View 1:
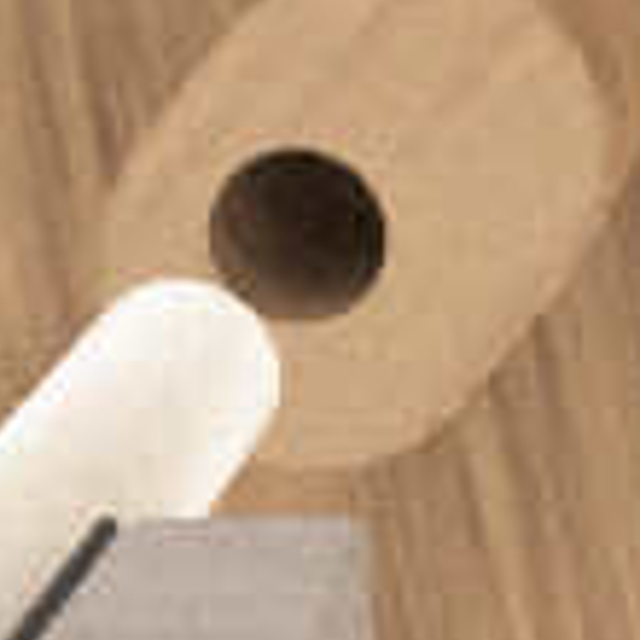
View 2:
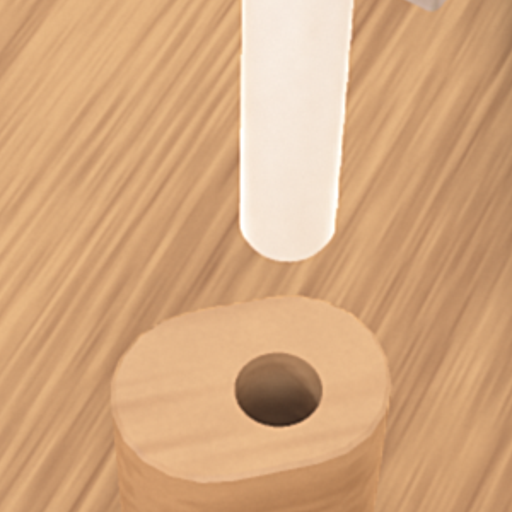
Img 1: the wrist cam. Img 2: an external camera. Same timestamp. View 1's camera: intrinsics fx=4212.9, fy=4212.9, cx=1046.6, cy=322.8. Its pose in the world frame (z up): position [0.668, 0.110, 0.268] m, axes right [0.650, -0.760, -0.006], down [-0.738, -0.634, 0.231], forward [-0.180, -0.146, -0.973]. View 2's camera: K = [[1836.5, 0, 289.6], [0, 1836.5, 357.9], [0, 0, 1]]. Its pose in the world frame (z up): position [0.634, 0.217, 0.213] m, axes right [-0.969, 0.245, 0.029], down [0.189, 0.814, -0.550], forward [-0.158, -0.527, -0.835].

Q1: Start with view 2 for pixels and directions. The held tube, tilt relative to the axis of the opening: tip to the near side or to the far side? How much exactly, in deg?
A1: Near side, 1°

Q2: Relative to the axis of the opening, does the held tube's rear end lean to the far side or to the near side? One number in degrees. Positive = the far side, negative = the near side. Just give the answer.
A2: 1

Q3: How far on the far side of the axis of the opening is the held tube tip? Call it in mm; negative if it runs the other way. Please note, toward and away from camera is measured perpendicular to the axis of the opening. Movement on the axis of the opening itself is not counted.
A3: 0
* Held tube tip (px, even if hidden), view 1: (186, 369)
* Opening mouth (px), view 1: (297, 236)
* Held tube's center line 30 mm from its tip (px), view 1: (44, 549)
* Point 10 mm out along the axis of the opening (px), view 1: (264, 276)
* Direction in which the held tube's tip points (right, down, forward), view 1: [0.00, -0.24, 0.97]
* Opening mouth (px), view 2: (278, 389)
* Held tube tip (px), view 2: (287, 227)
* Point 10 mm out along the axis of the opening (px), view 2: (280, 340)
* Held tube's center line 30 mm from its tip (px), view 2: (297, 12)
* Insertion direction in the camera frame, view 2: [-0.03, 0.55, 0.83]
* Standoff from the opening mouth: 30 mm
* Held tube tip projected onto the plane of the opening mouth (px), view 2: (279, 388)
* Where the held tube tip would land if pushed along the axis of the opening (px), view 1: (296, 239)
